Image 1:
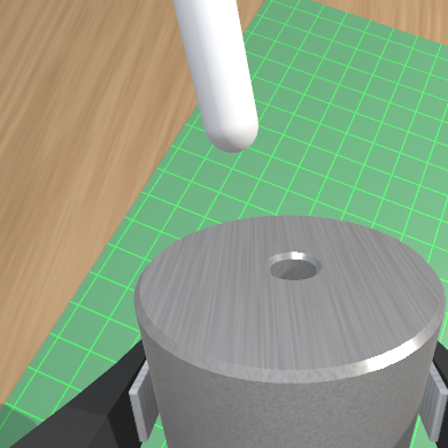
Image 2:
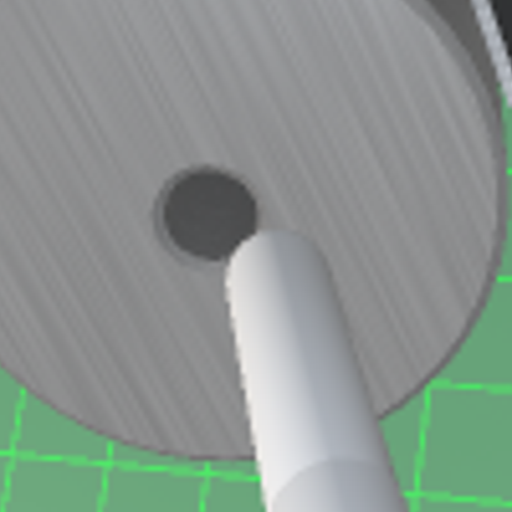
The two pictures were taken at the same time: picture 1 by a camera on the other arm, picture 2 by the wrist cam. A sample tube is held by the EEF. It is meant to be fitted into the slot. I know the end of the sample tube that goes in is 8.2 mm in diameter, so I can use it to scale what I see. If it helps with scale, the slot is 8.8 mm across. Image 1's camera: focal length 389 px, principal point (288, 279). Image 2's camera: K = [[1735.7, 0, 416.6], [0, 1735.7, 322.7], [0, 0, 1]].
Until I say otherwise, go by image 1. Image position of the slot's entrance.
(293, 265)

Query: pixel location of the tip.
(237, 151)

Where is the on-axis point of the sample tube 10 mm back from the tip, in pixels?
(221, 80)

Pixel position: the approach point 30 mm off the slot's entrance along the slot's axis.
(296, 86)

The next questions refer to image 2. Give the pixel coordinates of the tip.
(274, 261)

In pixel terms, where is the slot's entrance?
(210, 220)

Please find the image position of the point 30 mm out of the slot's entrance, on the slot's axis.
(162, 361)

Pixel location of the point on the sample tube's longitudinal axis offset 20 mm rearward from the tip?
(301, 373)

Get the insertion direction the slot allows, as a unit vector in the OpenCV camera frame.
[0.01, -0.42, 0.91]

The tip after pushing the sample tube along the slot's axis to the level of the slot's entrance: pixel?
(294, 173)

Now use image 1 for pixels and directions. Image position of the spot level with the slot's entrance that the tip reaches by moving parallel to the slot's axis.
(244, 269)

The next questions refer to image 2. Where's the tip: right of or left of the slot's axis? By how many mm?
6.2 mm right

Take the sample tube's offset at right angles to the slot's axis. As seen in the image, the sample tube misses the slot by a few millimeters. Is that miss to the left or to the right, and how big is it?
To the right, 6.2 mm

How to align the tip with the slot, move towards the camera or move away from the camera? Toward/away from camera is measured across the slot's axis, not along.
Away

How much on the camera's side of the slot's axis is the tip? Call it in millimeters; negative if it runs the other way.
6.7

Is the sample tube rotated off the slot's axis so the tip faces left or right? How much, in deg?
10° left

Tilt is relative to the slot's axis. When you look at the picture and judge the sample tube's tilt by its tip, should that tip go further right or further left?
The tip should go further right.
